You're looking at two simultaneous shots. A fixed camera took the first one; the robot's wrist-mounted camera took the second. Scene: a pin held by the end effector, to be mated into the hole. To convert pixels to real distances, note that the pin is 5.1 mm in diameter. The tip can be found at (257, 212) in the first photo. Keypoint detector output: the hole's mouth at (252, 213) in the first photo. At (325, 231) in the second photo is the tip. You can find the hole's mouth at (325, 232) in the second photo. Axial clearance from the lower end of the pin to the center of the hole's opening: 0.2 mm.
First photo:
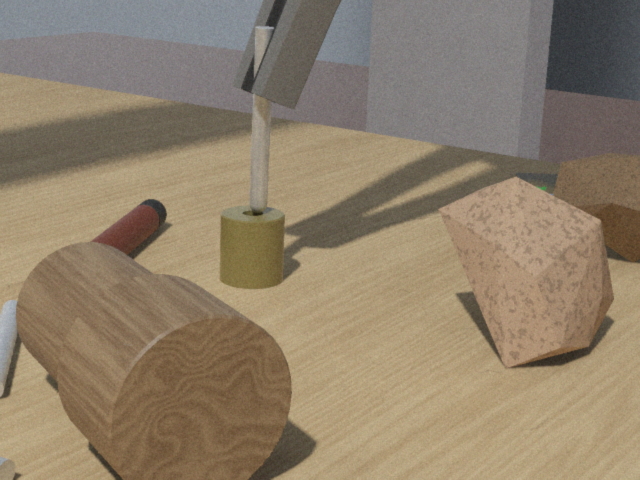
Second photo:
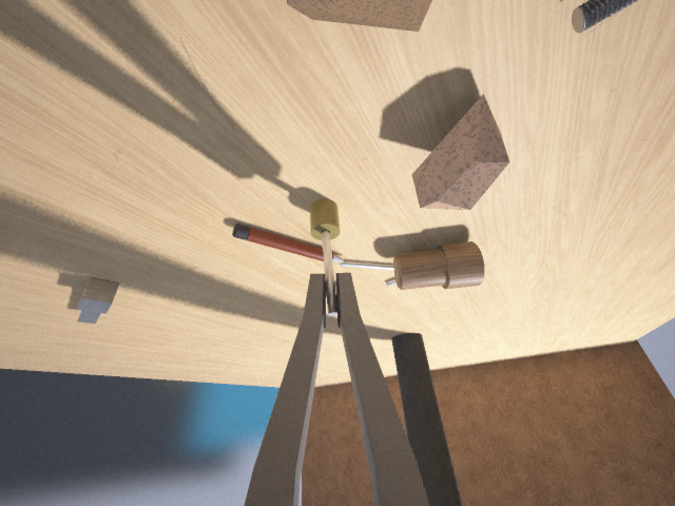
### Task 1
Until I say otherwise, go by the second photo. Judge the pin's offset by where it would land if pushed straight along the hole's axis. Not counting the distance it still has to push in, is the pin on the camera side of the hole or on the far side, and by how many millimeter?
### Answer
On the camera side, 1.5 mm.
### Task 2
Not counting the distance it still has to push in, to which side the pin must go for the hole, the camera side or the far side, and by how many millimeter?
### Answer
To the far side, 1.5 mm.
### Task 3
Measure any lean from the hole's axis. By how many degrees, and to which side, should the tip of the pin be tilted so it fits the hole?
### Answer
2° to the right
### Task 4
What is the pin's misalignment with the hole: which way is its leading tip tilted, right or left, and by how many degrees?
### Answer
Left, 2 degrees
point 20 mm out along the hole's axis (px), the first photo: (254, 143)
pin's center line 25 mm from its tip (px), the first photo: (261, 125)
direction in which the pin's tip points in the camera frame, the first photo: [-0.05, 0.95, 0.31]
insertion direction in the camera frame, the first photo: [-0.04, 0.96, 0.28]
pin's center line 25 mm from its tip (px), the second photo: (328, 267)
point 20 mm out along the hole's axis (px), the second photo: (326, 261)
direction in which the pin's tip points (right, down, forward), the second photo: [-0.10, -0.85, 0.52]
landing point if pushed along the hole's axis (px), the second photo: (325, 231)
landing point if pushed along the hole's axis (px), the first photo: (257, 212)
